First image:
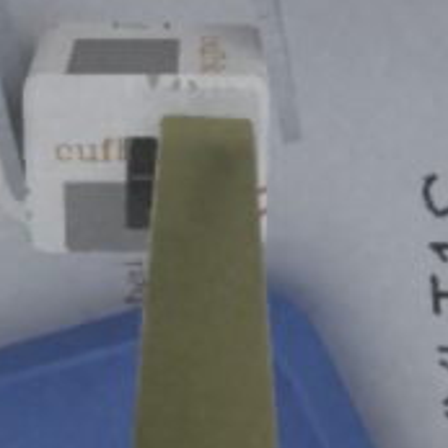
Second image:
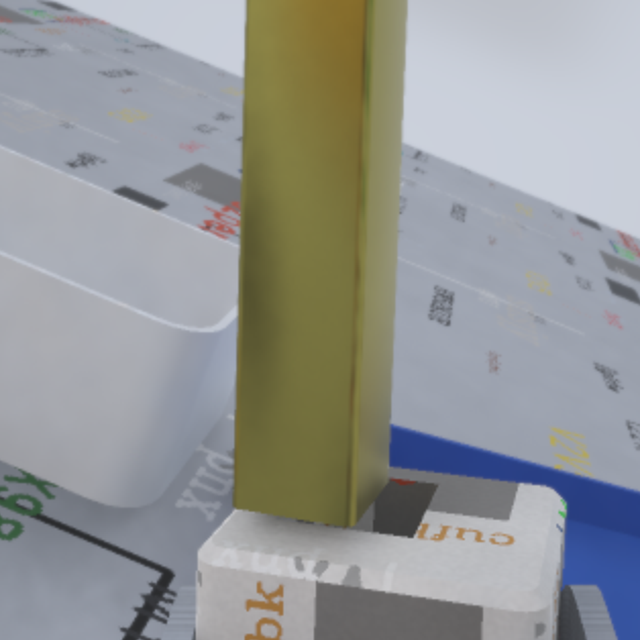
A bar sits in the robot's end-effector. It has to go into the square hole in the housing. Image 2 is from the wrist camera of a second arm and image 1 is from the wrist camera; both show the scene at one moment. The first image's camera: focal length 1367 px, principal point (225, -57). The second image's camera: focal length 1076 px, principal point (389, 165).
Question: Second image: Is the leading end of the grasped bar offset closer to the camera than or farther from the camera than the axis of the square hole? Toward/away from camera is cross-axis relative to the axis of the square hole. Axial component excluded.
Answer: closer
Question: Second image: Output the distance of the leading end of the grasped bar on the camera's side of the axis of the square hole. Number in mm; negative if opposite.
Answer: 4.3
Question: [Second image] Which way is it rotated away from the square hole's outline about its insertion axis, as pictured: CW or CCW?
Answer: CW
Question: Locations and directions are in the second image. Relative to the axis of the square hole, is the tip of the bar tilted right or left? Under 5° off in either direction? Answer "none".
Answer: none
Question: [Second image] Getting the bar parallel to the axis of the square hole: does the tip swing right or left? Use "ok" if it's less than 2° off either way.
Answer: ok
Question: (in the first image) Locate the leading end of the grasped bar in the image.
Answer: (204, 159)
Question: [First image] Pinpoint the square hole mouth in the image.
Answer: (175, 183)
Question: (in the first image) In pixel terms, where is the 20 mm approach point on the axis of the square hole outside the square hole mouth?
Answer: (172, 243)
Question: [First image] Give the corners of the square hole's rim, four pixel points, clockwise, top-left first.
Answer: (124, 136), (227, 137), (225, 229), (125, 228)
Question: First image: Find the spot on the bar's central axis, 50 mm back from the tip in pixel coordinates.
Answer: (202, 329)
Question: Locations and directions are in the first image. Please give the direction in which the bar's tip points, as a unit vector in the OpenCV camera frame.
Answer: [-0.01, -0.28, 0.96]
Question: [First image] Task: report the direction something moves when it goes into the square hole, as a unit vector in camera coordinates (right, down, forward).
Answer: [-0.01, -0.28, 0.96]
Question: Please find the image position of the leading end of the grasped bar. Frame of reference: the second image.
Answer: (312, 492)
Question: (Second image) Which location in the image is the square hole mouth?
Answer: (361, 500)
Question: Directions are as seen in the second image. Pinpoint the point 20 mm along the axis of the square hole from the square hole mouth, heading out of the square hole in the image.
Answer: (367, 343)
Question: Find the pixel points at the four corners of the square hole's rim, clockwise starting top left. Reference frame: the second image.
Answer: (316, 468), (439, 484), (413, 538), (276, 519)
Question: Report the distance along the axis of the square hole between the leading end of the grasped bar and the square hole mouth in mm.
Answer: 2.7 mm
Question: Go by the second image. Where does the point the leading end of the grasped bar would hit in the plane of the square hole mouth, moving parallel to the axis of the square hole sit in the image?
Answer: (312, 514)
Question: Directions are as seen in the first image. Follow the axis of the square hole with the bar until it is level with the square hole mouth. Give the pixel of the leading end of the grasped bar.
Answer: (204, 152)
